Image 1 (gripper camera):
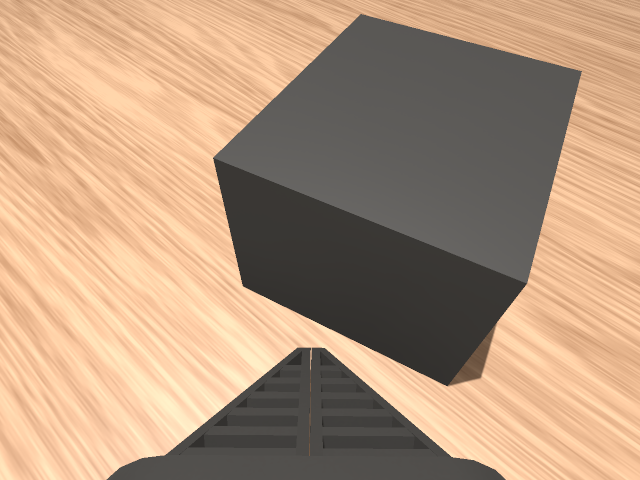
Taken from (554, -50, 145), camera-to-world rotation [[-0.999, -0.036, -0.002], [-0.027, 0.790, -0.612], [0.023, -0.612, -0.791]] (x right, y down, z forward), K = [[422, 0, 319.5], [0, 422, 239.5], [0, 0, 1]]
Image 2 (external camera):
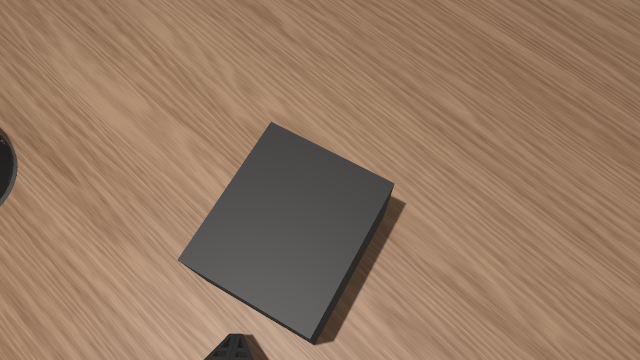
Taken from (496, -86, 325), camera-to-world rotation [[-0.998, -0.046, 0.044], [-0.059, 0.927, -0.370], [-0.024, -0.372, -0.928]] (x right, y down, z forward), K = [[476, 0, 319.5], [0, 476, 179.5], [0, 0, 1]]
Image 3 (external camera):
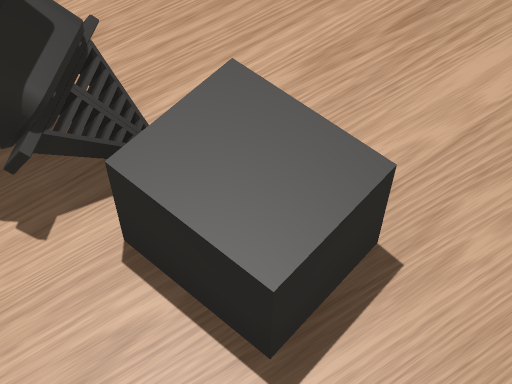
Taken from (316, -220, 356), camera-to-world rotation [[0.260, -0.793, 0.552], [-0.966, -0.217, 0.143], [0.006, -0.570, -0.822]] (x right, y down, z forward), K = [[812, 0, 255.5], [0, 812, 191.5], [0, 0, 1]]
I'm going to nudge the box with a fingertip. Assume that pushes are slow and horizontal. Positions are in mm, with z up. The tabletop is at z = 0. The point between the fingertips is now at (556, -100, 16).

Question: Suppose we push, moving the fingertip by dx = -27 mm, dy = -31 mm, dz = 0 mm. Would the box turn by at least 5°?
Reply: Yes.

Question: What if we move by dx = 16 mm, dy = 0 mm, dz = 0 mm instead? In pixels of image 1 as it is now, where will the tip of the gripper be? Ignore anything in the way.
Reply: (259, 364)

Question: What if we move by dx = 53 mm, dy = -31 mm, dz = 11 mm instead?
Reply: (158, 260)

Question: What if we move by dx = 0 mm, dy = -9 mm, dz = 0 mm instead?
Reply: (311, 339)

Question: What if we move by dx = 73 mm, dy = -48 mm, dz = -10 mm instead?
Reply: (135, 254)

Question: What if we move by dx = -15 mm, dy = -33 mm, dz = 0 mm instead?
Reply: (356, 279)
